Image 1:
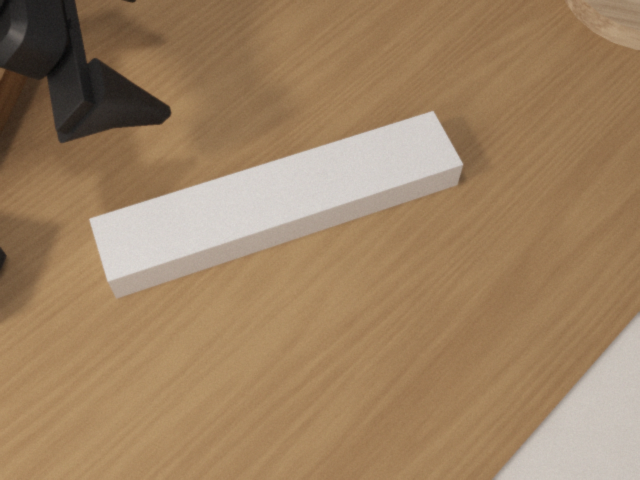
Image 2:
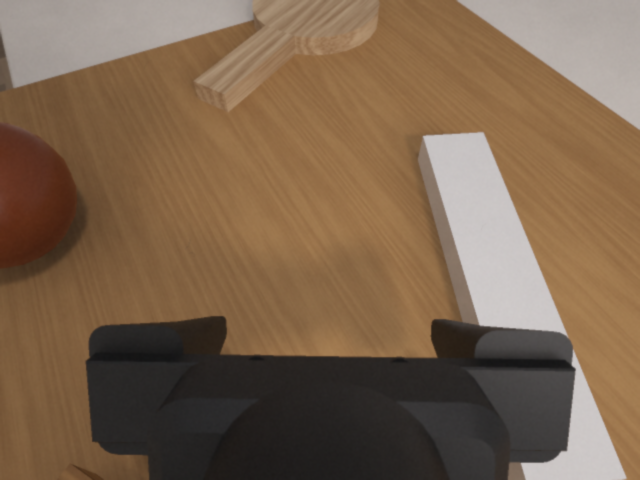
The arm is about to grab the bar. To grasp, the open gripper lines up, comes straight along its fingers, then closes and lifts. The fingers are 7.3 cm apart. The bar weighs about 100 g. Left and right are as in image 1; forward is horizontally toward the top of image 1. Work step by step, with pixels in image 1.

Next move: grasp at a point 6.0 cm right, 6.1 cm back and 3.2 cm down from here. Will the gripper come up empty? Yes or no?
Open fingertips: [256, 134] and [293, 259]
Their height above the table: 1.2 cm
Way in: clear.
The fingers overlap it by 1.4 cm from their tips.
Width at the pads: 3.5 cm
Once gripped, the pads press on it about 5° from head-on.
Weight: about 100 g
Center of mass: [280, 201]
The pads can hold that.
Answer: No
